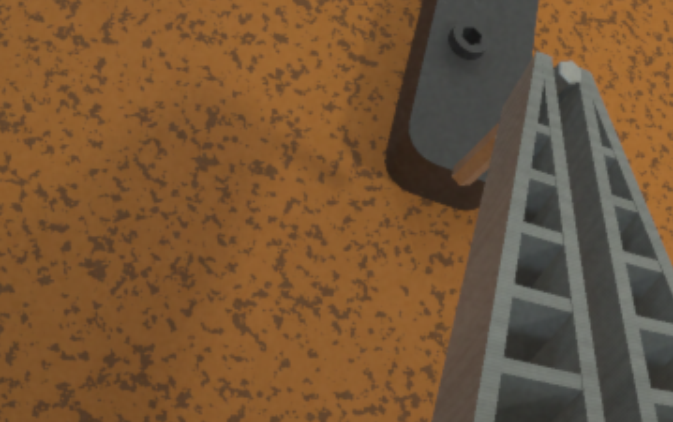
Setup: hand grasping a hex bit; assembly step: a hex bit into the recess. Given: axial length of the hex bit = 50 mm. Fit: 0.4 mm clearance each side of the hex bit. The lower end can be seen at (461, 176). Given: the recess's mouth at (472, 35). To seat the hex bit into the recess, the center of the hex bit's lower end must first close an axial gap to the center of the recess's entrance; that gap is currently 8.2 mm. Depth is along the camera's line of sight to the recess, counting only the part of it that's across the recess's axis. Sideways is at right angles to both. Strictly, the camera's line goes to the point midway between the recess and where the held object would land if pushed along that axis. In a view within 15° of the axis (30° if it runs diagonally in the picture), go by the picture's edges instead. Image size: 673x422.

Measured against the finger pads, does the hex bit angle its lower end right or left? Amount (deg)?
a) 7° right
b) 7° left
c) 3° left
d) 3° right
c
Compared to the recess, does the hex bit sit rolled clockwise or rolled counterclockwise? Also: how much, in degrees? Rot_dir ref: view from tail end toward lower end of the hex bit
Hard to tell from this view: probably between 21° clockwise and 9° counterclockwise. I'd look again from closer, or from another side.
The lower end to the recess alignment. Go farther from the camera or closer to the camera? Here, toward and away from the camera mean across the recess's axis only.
farther
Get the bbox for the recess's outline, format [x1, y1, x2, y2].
[462, 27, 481, 44]
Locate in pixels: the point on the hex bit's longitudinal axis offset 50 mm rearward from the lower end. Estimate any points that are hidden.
(571, 71)
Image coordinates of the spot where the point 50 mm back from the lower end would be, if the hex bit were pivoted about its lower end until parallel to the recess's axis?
(565, 69)
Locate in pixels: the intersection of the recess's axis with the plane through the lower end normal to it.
(484, 19)
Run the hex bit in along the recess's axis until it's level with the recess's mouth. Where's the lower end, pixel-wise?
(448, 189)
